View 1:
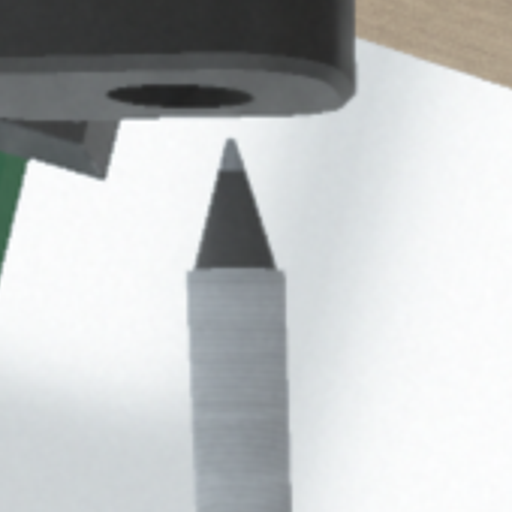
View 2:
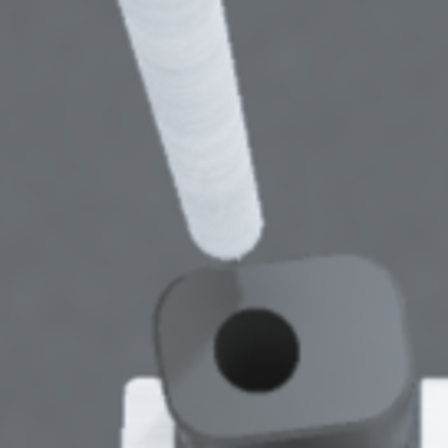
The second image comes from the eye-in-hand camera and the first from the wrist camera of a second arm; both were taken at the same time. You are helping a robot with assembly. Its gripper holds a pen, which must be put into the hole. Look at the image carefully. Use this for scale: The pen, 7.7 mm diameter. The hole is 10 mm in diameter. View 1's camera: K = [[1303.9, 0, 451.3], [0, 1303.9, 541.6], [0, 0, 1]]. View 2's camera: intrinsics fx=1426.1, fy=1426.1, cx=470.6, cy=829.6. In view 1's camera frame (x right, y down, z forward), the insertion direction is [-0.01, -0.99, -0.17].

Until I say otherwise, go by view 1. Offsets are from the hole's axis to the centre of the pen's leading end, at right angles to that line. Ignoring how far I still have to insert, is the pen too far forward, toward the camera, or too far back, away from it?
It's too far back.

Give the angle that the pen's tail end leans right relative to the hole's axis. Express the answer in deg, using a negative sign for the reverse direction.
0

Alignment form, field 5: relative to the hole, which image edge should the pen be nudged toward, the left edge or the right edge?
Left edge

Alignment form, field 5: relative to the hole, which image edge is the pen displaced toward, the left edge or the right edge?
Right edge

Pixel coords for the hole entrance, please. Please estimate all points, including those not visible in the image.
x=181, y=97

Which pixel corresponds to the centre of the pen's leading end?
x=230, y=138

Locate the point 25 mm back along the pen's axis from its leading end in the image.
x=242, y=464

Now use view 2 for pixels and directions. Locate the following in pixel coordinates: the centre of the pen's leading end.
x=234, y=258

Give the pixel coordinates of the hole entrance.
x=256, y=350

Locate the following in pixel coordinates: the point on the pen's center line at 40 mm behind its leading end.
x=188, y=75

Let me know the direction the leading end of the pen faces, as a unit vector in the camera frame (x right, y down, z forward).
[-0.07, 0.00, 1.00]

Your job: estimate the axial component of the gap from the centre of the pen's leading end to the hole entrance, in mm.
1.4 mm

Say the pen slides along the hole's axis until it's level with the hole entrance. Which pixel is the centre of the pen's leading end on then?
x=235, y=263

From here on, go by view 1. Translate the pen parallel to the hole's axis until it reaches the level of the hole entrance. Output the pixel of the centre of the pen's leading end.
x=230, y=119

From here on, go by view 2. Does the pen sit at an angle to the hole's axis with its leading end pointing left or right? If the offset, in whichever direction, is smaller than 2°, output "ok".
ok
